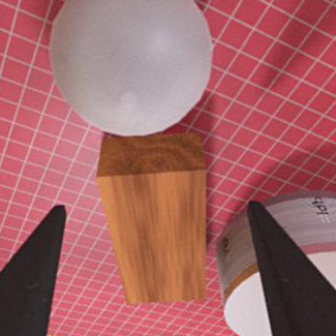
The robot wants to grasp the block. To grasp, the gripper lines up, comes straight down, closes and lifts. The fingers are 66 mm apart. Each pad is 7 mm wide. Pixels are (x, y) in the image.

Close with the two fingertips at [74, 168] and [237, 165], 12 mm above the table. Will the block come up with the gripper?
Yes
